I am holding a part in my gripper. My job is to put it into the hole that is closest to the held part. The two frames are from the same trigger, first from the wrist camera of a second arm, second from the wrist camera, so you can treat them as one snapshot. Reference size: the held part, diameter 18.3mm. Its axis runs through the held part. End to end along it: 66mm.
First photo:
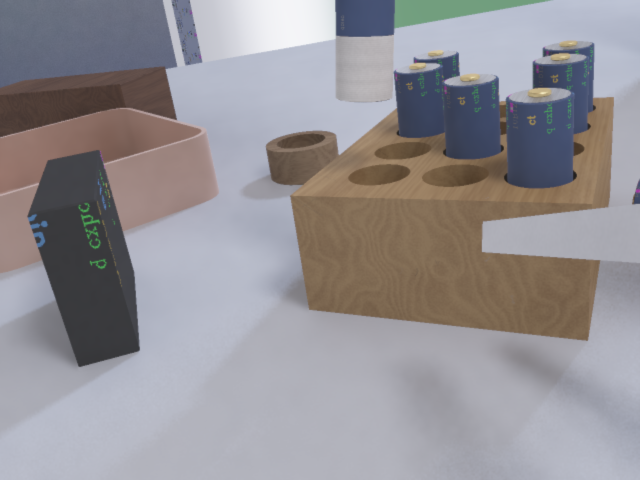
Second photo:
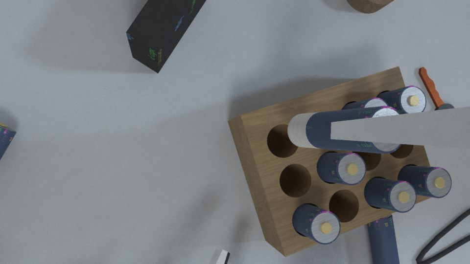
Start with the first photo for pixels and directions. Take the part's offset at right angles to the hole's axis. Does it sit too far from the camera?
Yes.
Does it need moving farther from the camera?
No.
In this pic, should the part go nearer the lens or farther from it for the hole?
Nearer
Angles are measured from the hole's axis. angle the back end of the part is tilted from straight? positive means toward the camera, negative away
-3°
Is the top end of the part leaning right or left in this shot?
Right.
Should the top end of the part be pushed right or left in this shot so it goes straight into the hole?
Left.
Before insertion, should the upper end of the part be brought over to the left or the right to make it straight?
left
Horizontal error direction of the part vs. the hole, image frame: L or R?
L
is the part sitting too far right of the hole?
no
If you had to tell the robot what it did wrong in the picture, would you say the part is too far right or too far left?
I'd say it's too far left.
